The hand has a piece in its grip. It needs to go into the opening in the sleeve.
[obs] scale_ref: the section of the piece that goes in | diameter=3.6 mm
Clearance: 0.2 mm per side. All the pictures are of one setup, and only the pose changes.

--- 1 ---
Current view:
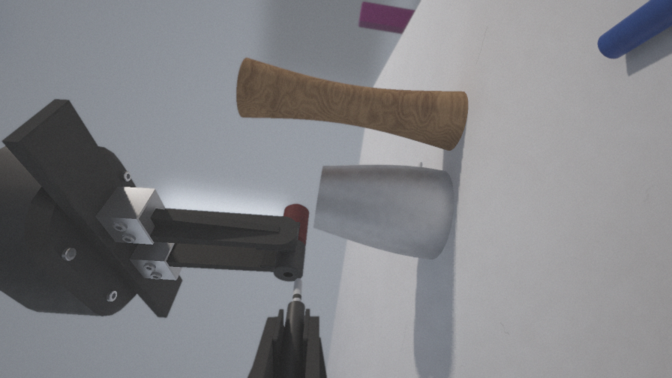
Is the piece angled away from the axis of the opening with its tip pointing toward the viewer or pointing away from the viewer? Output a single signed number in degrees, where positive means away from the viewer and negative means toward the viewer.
+13
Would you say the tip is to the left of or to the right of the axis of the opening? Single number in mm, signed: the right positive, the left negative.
+5
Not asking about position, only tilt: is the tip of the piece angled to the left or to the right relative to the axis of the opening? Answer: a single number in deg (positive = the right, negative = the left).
-1
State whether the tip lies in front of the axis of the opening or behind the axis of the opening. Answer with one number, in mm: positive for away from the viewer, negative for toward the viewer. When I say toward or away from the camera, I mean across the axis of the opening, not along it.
0
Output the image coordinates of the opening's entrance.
[288, 274]

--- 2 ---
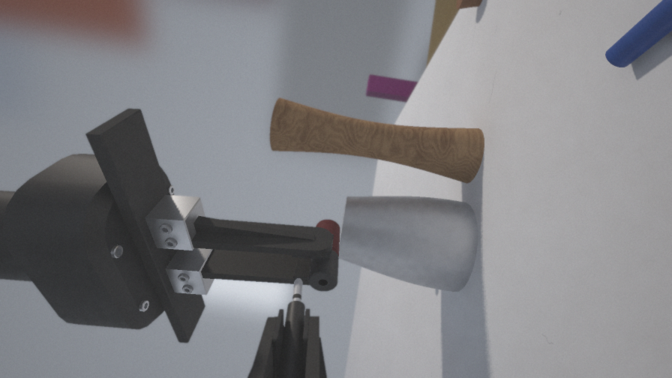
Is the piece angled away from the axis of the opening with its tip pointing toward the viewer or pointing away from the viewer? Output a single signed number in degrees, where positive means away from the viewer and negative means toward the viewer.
+2
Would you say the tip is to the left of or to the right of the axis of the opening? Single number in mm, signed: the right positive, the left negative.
-10
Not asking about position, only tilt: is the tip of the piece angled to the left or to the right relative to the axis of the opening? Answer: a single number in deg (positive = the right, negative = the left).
-4
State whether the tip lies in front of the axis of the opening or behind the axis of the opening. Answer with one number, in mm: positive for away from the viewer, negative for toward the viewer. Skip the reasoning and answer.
-1
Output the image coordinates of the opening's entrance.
[322, 282]

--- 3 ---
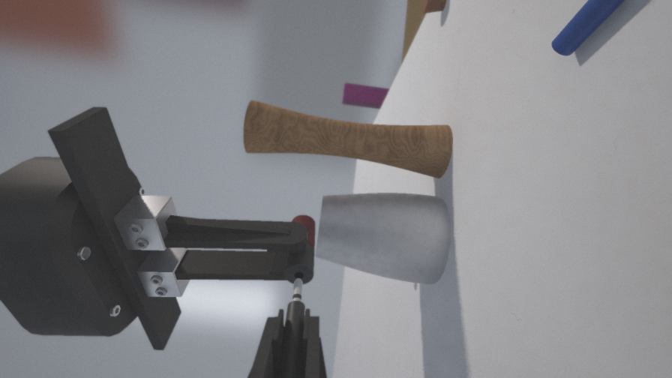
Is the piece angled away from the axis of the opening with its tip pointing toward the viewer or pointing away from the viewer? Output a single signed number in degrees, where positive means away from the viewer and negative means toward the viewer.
0
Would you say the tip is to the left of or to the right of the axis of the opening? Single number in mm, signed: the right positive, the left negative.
0
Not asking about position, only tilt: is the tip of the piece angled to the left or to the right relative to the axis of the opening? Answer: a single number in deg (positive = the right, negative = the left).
0
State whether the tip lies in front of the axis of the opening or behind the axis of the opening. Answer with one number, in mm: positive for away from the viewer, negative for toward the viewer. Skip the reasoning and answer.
0
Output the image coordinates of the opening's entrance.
[299, 275]

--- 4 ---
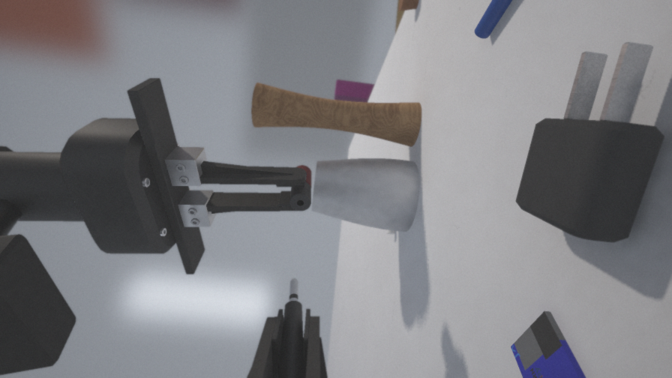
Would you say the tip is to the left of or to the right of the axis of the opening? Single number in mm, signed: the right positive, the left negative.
0
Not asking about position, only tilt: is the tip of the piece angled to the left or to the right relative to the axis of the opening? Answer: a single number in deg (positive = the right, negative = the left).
-2
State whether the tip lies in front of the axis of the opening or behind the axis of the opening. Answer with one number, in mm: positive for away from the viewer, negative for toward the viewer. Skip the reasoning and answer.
-3
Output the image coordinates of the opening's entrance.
[300, 203]

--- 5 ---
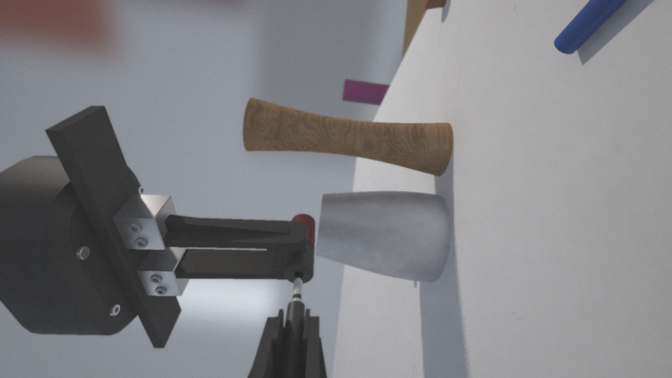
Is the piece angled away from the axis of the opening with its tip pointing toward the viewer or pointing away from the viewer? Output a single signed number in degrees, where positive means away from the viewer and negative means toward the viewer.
0
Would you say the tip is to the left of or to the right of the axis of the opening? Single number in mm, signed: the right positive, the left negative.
0
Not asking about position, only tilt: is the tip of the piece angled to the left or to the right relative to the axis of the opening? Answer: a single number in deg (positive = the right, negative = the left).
0
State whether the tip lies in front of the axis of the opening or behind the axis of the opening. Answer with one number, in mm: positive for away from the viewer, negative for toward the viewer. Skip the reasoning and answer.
0
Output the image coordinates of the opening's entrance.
[298, 274]

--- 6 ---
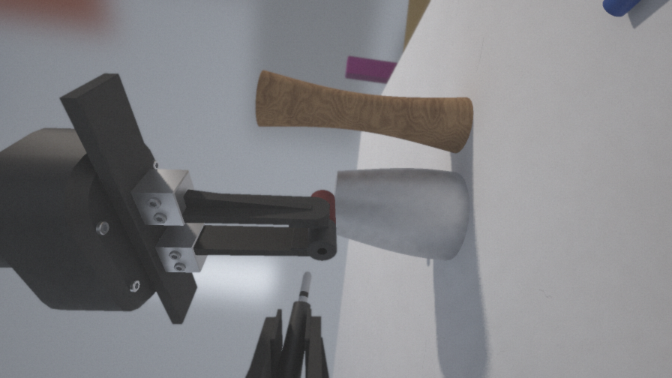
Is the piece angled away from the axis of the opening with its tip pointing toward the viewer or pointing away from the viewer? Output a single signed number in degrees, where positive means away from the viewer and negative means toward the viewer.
-13
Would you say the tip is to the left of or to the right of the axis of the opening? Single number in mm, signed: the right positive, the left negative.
-6
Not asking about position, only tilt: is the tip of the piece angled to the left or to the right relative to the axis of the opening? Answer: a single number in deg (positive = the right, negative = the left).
+8
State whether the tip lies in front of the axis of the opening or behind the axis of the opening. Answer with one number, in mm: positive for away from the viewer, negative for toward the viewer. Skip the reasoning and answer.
+5
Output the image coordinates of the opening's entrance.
[322, 251]

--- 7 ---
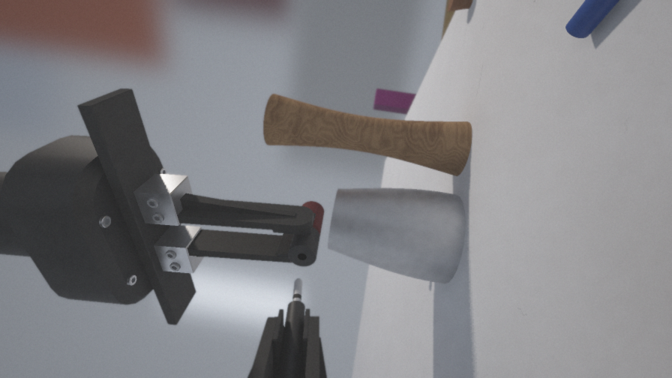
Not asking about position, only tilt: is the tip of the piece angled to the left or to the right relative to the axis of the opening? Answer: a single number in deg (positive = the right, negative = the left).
-6
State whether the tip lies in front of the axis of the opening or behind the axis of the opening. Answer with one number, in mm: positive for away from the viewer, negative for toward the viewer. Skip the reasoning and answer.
+5
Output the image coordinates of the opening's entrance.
[302, 256]

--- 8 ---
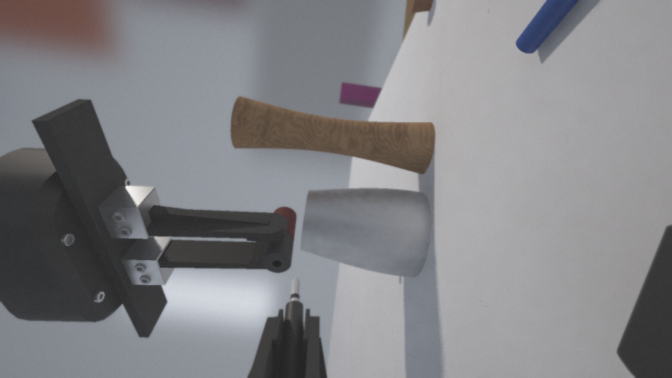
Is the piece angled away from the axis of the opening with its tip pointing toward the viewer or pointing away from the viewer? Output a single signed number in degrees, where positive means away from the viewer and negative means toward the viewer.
-1
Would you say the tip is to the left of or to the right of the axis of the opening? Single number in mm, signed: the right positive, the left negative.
+9
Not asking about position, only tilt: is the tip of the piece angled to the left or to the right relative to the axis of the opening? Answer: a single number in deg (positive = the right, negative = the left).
-2
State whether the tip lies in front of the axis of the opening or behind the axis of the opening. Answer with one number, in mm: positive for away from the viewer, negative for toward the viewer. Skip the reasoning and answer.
-2
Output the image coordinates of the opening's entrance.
[277, 263]
